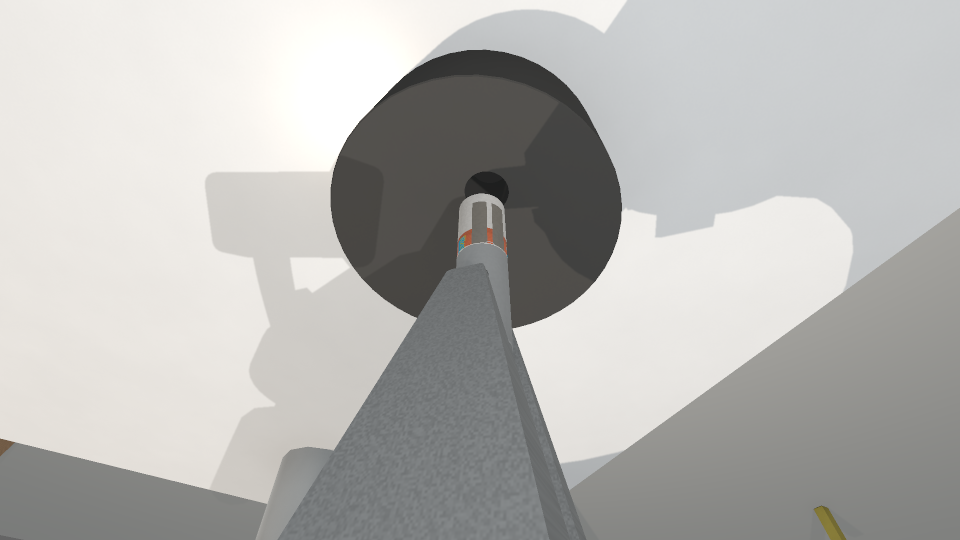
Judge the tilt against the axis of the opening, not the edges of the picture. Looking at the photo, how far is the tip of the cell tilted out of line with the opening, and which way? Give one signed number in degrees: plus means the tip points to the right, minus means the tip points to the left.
-4°
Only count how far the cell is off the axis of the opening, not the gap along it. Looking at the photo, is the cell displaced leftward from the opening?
Yes
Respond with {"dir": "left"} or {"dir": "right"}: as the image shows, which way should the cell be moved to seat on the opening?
{"dir": "right"}
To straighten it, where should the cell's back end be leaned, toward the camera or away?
It should be leaned toward the camera.
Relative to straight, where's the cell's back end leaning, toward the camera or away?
It's leaning away from the camera.
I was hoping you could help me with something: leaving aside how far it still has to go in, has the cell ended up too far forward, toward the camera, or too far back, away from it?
back
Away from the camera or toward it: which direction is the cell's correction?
Toward the camera.
